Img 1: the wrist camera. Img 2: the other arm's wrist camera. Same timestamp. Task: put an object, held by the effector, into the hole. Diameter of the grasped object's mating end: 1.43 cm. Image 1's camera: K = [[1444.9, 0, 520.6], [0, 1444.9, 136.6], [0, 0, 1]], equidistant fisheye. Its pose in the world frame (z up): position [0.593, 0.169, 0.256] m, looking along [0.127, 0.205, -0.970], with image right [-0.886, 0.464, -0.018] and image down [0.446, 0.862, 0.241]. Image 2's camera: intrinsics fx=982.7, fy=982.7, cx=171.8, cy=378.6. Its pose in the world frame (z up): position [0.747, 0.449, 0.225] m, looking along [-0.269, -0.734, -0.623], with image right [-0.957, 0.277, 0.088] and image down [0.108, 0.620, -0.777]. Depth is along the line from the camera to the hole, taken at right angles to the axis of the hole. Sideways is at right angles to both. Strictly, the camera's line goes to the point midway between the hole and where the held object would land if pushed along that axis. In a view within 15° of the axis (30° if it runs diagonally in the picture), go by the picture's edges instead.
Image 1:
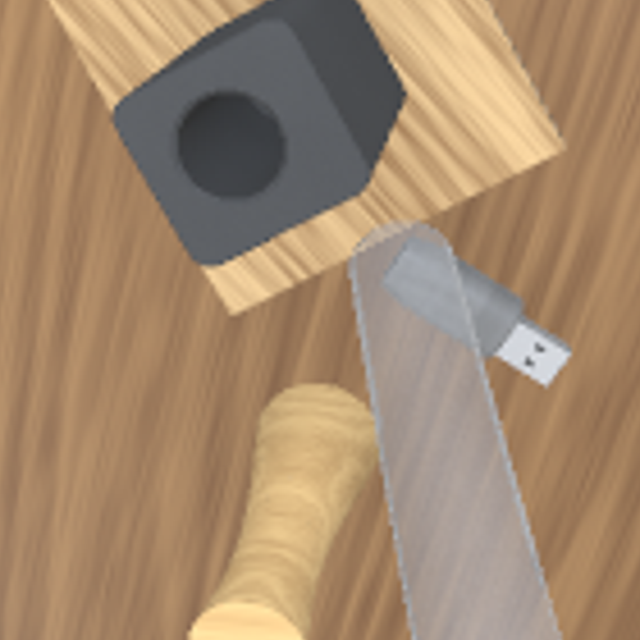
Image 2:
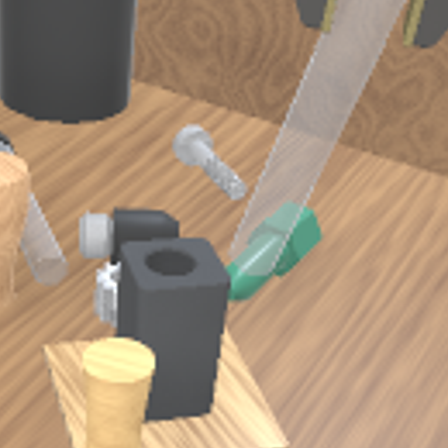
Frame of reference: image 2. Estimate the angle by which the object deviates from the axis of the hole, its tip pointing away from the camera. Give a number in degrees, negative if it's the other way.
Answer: 16
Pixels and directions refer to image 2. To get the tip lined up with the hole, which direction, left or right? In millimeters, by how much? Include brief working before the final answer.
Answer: Tip at (251, 259), hole at (170, 261)
Gap along the axis ≈ 13.7 mm
Pushed straight in, it lands at (245, 296)
Its miss has a component of 78.8 px right
Scale that way ≈ 3.17 px/mm
Offset = 78.8 / 3.17 = 24.9 mm
Final answer: Left, 24.9 mm
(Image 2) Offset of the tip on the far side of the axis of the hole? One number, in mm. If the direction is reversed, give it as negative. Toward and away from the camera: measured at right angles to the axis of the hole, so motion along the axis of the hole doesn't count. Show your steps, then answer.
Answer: Image 2: tip at (251, 259), hole at (170, 261)
Image 1: tip at (401, 261), hole at (229, 148)
Let g be the gap along the axis, d the offset away from image 2's camera, and s the offset to the right in image 2
s ≈ 24.9 mm
In image 2 it looks 3.2 mm out along the axis: 0.85 g + 0.53 d - 0.02 s = 3.2
In image 1 it looks -3.4 mm out along the axis: 0.33 g - 0.64 d - 0.7 s = -3.4
Solving: g = 13.6 mm, d = -14.9 mm
Final answer: -14.9
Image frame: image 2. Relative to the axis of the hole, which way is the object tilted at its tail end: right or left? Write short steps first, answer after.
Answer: Tip at (251, 259)
50 mm back along its center line: (308, 134)
If it were straight, that would be at (277, 100)
The difference has a component of 33.6 px right
At about 3.79 px/mm, that's 33.6 / 3.79 = 8.9 mm
Its tail end leans asin(8.9 / 50) = 10° that way, so its tip points left
Final answer: Right
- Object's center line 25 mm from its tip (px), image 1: (425, 372)
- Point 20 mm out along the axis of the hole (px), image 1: (197, 186)
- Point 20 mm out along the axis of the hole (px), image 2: (176, 206)
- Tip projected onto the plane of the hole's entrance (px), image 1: (410, 231)
